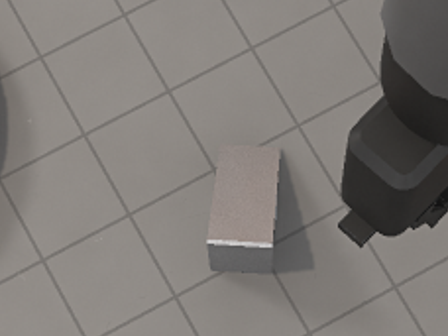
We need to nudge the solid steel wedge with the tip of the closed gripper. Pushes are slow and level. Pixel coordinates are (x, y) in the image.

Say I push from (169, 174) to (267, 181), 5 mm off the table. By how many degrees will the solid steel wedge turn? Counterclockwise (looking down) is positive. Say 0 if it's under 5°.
-56

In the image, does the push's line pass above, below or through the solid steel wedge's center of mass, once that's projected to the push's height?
Above it

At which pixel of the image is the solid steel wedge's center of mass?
(243, 218)

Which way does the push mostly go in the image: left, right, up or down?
right
